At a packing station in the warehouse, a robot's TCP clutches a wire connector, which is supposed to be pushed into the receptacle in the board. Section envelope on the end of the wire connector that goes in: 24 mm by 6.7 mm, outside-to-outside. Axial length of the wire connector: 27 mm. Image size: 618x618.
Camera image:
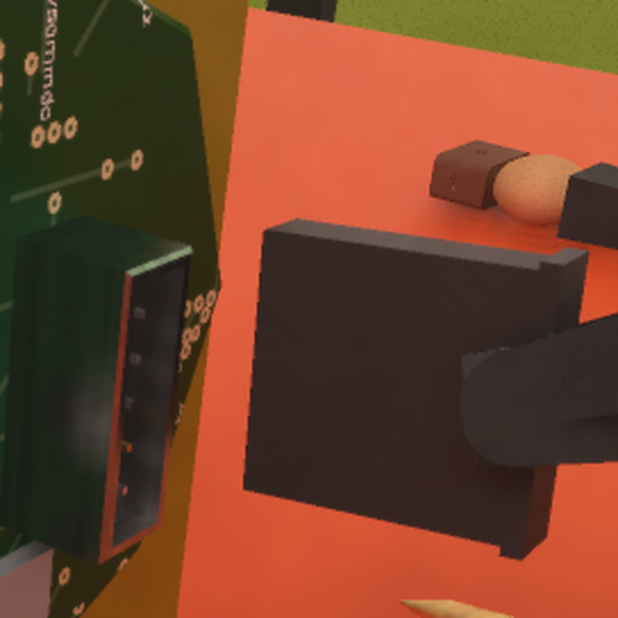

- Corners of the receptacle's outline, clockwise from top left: (136, 284), (185, 264), (157, 522), (111, 548)
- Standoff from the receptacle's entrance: 4 mm
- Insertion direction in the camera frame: [-0.81, -0.34, 0.48]
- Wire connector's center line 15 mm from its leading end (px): (422, 383)
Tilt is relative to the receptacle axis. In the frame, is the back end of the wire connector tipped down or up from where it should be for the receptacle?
up
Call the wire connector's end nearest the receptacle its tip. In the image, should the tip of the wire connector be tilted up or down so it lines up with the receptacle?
up
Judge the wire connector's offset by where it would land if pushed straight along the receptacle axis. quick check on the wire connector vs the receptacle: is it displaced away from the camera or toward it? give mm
away from the camera, 10 mm
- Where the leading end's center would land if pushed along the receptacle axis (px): (227, 342)
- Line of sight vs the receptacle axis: 61°
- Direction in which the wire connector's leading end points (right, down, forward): [-0.86, -0.23, 0.46]
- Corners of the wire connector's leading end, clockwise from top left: (261, 228), (293, 217), (271, 471), (241, 489)
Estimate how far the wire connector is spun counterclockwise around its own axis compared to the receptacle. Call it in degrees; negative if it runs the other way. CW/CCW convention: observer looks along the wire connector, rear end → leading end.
-4
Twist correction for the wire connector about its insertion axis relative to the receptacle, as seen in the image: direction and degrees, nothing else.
counterclockwise 4°
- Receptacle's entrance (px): (147, 409)
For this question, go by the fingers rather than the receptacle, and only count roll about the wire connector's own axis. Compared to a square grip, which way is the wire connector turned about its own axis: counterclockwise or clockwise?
Counterclockwise
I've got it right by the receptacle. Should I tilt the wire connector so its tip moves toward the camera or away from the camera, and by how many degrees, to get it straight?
Tip away from the camera, 2°
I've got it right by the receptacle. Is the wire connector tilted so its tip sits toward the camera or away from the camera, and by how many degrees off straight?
Tip toward the camera, 2°
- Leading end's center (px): (266, 355)
